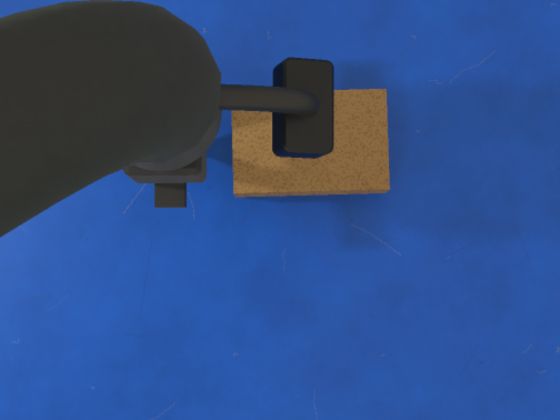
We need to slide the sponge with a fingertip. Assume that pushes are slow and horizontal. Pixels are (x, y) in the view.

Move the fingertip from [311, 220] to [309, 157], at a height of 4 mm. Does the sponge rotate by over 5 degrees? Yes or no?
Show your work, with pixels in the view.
In the view, it goes mostly up.
The center of mass is at [309, 143].
The push's line passes through the center of mass.
Pushing up, through the center of mass, slides it with almost no turn.
Answer: No
